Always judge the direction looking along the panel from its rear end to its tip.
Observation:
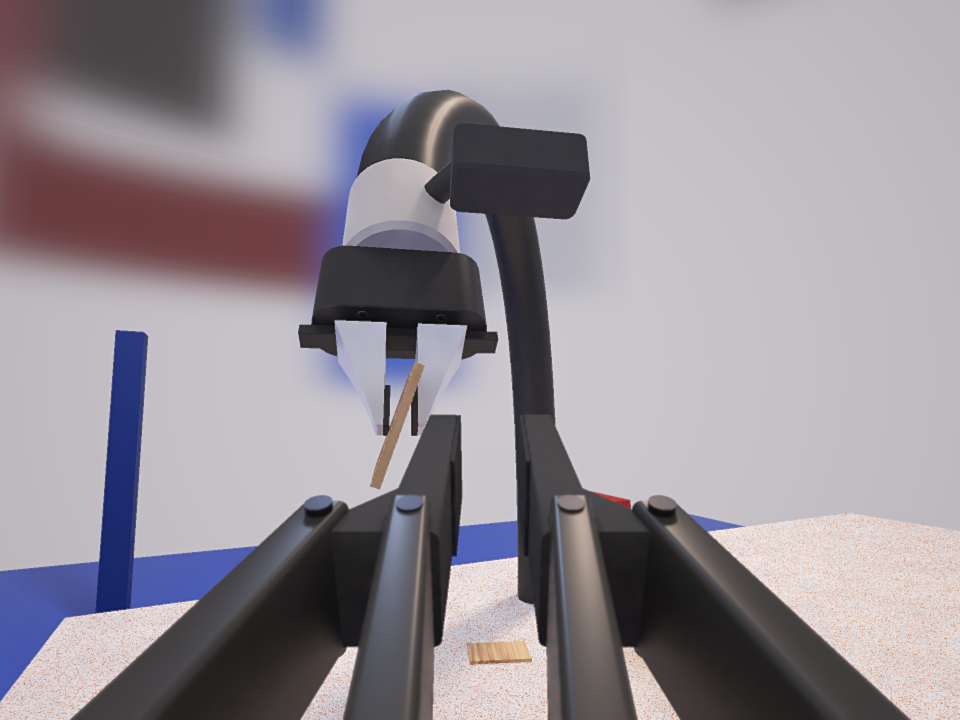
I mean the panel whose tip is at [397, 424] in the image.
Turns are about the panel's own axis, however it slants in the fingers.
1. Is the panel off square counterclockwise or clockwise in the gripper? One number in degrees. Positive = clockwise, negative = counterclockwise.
-19

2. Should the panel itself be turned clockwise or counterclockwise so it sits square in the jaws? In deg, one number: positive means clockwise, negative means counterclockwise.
19
